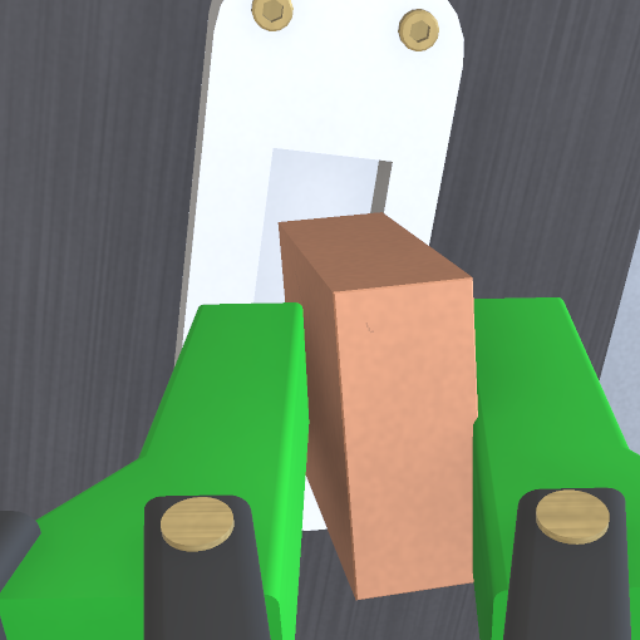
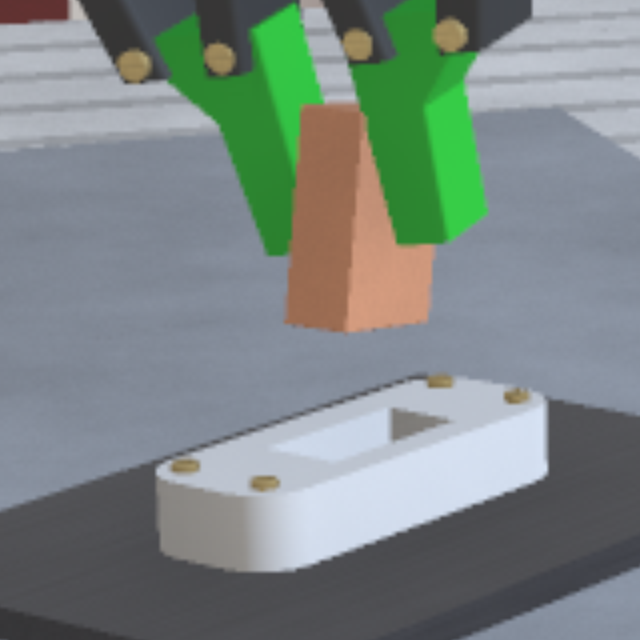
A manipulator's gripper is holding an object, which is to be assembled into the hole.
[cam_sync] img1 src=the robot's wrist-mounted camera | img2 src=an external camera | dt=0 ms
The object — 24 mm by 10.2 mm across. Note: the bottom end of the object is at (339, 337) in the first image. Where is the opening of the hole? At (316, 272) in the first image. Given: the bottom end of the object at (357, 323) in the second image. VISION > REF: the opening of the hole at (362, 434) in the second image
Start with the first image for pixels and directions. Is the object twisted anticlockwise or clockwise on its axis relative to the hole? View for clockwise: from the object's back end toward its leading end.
anticlockwise

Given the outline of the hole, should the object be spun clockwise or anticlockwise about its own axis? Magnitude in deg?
clockwise, 11.2°

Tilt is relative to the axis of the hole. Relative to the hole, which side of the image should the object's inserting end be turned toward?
Right

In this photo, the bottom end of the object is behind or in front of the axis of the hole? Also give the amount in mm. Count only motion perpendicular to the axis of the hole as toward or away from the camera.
behind, 0.4 mm

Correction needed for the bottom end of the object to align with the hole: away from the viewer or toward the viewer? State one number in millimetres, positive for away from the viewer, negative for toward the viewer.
-0.4

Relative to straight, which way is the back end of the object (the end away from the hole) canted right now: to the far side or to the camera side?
Camera side
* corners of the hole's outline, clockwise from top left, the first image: (273, 147), (392, 161), (354, 384), (244, 376)
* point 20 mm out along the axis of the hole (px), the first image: (341, 346)
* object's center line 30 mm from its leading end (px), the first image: (406, 434)
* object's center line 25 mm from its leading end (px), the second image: (370, 155)
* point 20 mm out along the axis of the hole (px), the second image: (357, 304)
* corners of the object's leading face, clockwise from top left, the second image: (284, 324), (368, 313), (428, 322), (345, 333)
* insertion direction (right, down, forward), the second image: [-0.02, 0.96, 0.29]
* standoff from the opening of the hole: 17.2 mm
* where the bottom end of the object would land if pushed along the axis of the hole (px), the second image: (362, 434)
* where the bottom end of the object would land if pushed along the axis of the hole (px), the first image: (317, 275)

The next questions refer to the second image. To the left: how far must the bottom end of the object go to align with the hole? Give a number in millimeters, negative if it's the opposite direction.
-0.1

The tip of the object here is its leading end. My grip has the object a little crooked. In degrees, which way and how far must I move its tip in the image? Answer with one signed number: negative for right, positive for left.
-6.7°

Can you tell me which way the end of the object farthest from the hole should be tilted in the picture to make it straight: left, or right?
Left
